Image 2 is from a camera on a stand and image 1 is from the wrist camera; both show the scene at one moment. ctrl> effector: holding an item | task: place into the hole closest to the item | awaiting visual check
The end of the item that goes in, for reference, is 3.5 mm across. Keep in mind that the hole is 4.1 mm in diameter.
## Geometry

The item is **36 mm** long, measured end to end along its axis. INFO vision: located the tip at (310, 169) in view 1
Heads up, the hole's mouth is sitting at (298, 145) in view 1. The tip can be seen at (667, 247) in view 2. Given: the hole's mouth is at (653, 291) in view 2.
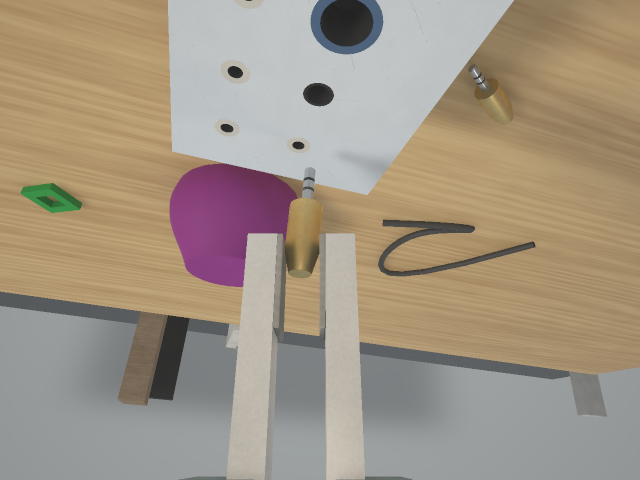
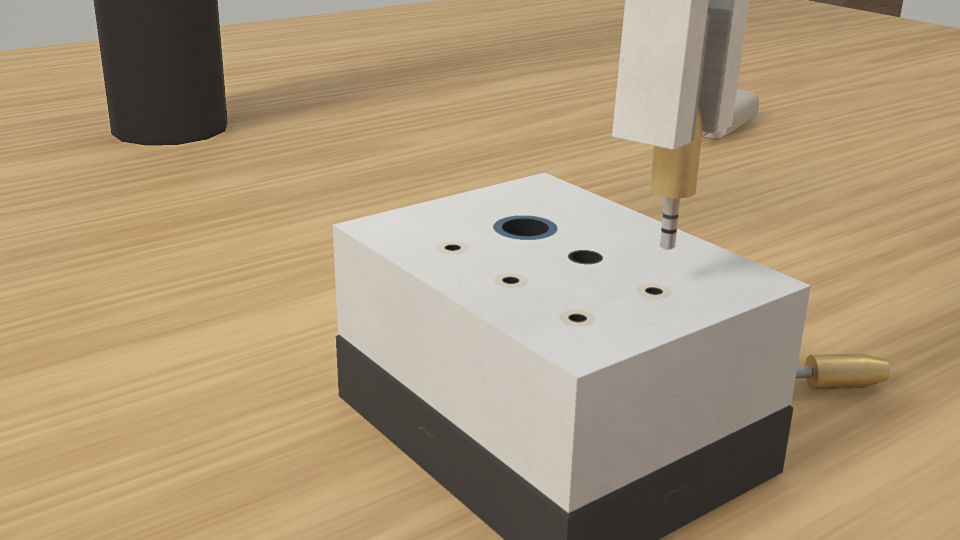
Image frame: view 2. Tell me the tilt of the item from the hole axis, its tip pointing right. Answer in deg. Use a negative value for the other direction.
0

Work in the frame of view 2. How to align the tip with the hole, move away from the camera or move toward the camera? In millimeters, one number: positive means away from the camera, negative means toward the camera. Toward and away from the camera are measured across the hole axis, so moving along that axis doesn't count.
-4.1

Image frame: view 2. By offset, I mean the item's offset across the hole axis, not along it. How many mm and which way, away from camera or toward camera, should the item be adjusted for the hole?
4.1 mm toward the camera.

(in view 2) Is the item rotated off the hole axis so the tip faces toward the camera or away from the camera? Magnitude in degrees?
0°
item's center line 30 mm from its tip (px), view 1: (301, 254)
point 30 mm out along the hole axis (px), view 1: (289, 225)
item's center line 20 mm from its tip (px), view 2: (675, 164)
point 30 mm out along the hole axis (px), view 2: (665, 166)
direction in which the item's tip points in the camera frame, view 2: [-0.01, 0.91, 0.43]
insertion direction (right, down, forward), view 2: [-0.01, 0.91, 0.42]
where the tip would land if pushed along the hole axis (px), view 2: (663, 284)
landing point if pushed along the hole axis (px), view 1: (312, 146)

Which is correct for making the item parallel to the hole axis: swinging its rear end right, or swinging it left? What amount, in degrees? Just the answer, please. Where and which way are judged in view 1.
0°
